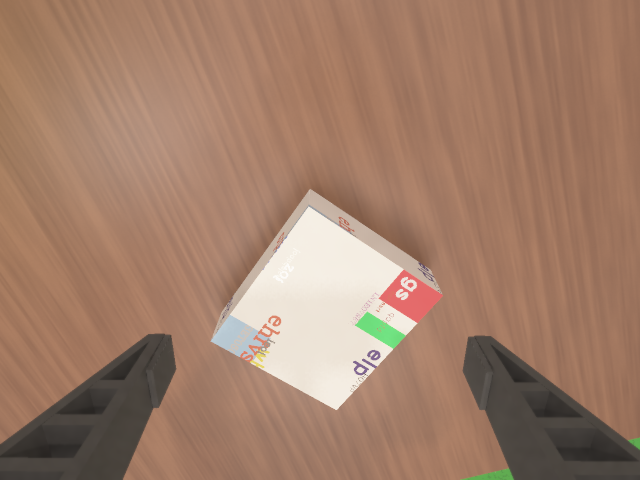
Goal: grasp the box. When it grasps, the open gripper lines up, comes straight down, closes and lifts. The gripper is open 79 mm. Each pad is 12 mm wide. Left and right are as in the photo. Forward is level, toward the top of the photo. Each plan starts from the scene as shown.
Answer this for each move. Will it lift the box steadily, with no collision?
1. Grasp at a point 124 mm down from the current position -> No
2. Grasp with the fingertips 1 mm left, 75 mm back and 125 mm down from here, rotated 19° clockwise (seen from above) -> No
